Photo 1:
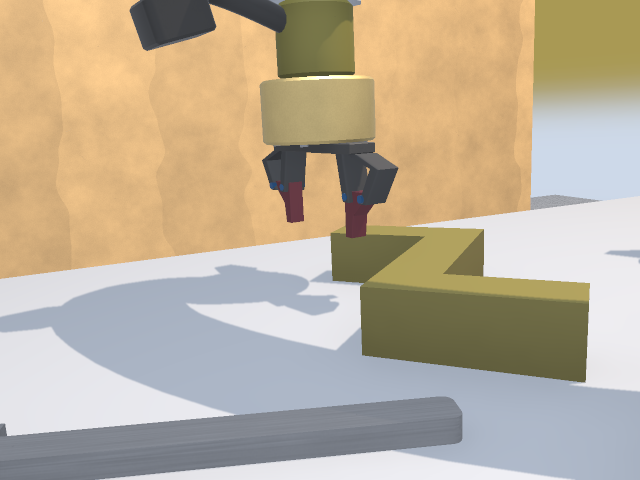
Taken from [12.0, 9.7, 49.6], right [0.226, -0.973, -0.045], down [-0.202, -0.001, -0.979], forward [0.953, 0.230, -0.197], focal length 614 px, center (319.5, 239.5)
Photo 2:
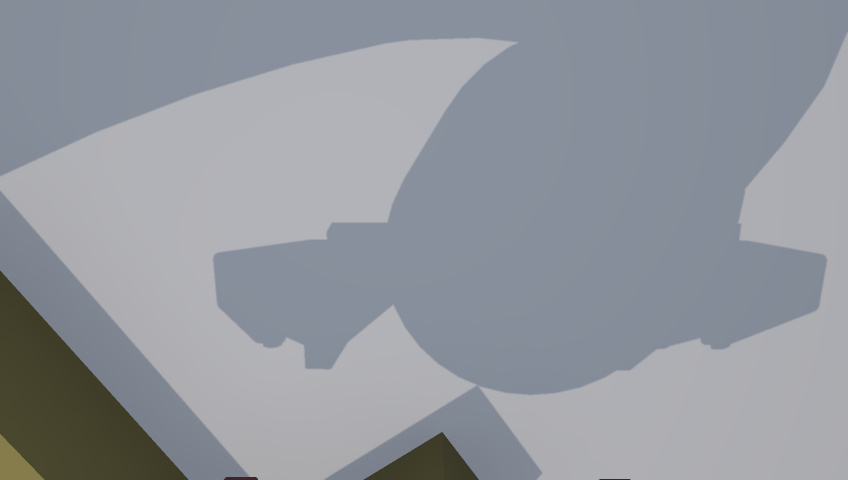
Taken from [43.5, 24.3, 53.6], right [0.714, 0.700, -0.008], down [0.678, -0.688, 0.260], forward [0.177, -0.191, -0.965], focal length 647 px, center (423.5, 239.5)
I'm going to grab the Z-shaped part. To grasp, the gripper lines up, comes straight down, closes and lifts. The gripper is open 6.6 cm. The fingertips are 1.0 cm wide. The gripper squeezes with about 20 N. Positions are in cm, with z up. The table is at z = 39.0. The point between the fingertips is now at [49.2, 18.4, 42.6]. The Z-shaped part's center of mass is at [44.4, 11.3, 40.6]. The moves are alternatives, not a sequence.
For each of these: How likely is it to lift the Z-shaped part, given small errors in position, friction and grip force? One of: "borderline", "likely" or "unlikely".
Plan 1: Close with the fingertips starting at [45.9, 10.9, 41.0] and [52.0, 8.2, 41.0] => unlikely
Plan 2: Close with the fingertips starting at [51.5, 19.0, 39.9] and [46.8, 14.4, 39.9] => unlikely
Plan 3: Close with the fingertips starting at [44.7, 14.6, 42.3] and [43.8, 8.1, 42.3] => borderline
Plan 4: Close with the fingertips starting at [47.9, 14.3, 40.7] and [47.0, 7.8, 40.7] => likely
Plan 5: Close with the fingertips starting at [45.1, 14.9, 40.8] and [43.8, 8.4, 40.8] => likely
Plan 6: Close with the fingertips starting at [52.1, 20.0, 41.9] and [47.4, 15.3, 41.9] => unlikely
